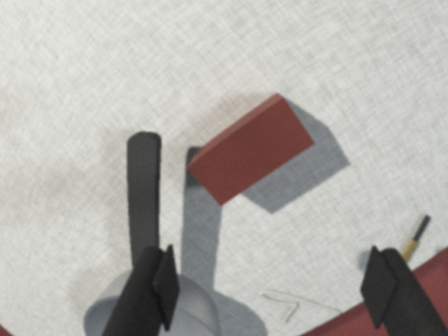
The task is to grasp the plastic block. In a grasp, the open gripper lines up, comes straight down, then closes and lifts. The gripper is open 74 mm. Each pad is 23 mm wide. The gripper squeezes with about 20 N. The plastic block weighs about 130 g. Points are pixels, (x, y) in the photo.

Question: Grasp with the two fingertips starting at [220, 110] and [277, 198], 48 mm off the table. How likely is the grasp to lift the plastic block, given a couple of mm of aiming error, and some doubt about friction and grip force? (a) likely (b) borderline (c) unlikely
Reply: c
